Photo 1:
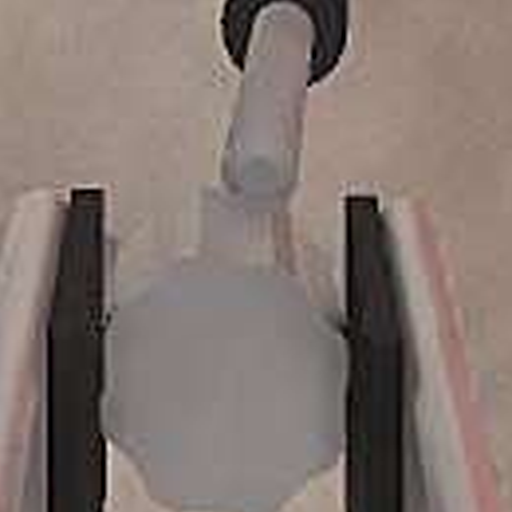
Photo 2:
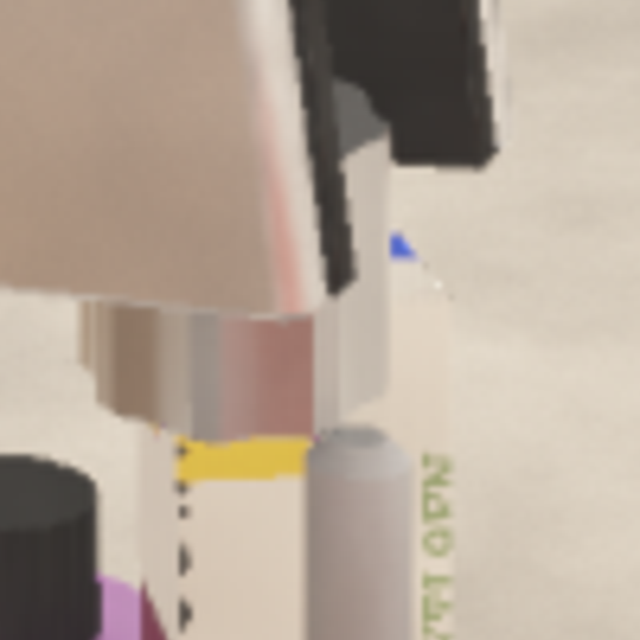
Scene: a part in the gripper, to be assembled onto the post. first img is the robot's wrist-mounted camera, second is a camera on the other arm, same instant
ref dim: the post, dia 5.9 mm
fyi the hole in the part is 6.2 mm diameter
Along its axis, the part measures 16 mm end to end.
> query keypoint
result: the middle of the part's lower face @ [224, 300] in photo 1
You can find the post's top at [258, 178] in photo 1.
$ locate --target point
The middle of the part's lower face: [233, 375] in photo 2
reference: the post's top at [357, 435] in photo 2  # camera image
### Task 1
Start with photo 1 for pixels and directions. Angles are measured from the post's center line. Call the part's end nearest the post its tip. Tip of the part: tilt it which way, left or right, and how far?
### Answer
4° to the right
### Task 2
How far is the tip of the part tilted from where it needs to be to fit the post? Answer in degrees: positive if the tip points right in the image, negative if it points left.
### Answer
-4°
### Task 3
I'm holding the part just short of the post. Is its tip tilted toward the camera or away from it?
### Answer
Away from the camera.
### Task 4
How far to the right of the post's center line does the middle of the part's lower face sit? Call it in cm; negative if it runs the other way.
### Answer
-0.09
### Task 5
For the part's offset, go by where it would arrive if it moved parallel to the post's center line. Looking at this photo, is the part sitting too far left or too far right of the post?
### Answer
It's sitting too far left.
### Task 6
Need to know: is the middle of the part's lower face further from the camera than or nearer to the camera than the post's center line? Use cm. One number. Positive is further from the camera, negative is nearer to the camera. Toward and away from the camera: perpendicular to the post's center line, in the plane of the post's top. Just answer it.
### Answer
0.91
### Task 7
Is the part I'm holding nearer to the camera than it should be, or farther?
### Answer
It's farther than it should be.
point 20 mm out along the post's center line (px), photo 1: [240, 284]
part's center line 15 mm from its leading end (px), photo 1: [224, 384]
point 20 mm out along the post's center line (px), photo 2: [356, 81]
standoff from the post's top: 0.08 cm
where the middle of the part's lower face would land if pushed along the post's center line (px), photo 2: [233, 389]
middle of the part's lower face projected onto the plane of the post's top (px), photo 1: [225, 296]
